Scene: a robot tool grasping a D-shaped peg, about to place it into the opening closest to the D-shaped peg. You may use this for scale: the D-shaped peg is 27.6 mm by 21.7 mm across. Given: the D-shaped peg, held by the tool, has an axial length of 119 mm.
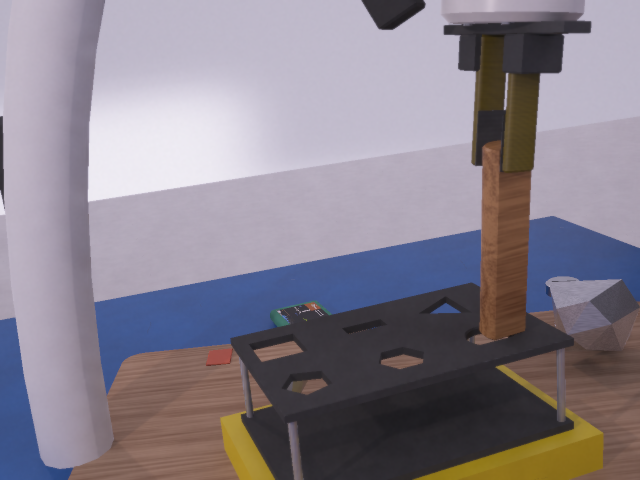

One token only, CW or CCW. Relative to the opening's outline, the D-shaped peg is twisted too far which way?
CCW
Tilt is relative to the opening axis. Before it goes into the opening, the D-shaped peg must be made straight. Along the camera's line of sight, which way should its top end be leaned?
Away from the camera
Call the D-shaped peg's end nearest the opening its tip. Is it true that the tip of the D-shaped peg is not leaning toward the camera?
Yes
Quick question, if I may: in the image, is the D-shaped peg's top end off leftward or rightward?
It is off 3° rightward.
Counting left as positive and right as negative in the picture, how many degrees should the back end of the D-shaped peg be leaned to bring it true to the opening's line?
3°
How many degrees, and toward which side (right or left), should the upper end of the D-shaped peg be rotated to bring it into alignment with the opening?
3° to the left
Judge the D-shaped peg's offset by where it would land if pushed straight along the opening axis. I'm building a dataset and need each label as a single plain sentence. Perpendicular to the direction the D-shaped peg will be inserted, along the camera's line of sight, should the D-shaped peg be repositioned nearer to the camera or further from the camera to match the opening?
It should be repositioned nearer to the camera.
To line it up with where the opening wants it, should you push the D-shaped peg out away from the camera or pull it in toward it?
Pull in
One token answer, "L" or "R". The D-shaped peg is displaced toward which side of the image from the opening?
R
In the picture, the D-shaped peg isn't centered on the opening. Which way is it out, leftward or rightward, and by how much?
Rightward, 8 mm
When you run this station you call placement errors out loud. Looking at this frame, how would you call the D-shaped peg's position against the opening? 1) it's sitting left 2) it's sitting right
2
